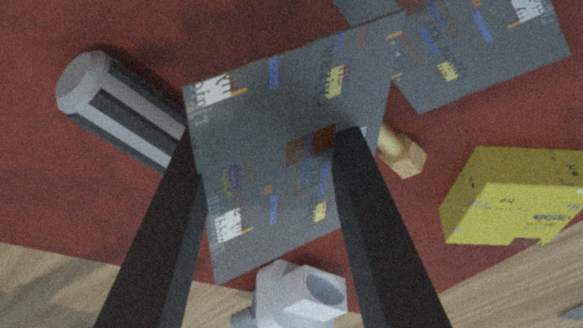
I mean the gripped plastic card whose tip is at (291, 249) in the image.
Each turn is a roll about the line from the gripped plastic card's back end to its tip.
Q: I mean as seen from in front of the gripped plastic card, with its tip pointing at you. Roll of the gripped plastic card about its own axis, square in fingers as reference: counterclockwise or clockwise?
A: Clockwise

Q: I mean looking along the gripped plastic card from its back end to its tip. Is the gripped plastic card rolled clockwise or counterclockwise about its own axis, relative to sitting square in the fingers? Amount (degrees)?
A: 28° counterclockwise

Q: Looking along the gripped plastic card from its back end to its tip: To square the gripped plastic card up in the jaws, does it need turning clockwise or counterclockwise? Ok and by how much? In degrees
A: 28° clockwise
